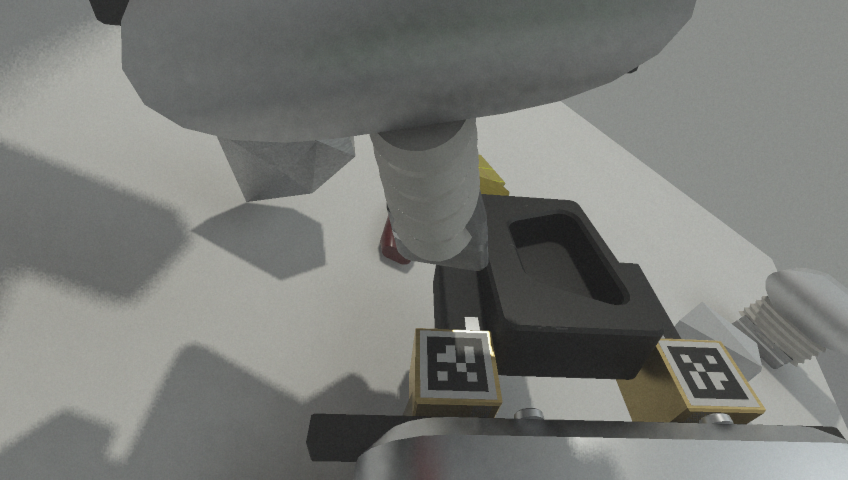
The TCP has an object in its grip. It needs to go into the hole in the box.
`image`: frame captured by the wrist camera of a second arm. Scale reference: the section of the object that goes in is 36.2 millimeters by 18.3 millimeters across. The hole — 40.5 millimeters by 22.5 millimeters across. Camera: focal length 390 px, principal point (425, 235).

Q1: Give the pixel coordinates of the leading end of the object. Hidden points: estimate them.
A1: (437, 220)
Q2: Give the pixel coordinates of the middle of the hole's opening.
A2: (557, 247)
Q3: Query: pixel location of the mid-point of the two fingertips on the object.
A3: (385, 37)
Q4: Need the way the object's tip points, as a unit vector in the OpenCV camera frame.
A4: [0.14, 0.73, 0.66]
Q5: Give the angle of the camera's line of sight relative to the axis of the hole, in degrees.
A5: 58.0 degrees
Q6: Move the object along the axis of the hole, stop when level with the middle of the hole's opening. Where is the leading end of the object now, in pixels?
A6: (432, 258)
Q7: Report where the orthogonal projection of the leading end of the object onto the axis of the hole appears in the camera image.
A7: (570, 212)
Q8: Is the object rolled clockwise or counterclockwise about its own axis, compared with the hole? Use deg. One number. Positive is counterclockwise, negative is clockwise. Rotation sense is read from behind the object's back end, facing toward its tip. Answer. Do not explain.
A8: +1.0
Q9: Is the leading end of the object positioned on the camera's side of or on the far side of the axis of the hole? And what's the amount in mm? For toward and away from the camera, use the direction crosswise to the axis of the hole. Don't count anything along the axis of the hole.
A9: camera's side, 18 mm
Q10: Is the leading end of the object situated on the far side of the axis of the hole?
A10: no
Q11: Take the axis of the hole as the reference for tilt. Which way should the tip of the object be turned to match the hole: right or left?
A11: Left
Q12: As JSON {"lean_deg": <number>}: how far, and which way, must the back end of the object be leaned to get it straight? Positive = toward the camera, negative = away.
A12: {"lean_deg": -11.0}
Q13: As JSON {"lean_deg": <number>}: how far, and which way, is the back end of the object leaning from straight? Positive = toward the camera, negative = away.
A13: {"lean_deg": 11.0}
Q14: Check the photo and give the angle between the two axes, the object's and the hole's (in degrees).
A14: 15.1 degrees
